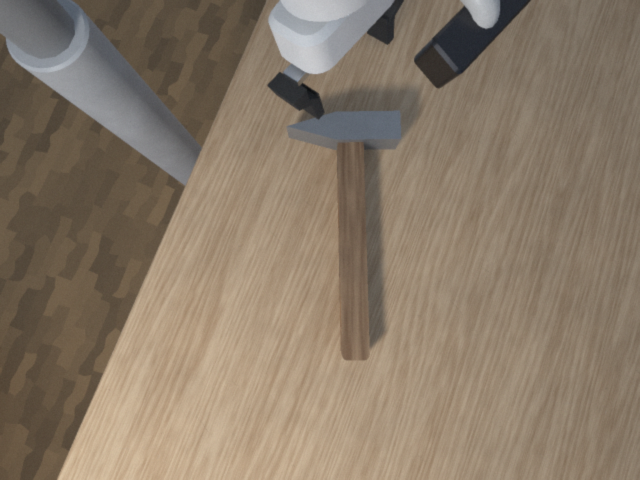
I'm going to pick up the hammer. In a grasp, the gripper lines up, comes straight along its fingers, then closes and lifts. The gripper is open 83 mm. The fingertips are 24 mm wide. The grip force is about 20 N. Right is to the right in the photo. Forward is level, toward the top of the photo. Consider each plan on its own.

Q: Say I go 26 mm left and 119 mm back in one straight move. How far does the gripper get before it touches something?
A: All the way

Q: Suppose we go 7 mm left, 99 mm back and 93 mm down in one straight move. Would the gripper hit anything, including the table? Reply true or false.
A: true

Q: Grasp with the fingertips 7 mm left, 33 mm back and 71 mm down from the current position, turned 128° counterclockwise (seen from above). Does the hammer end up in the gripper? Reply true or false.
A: false
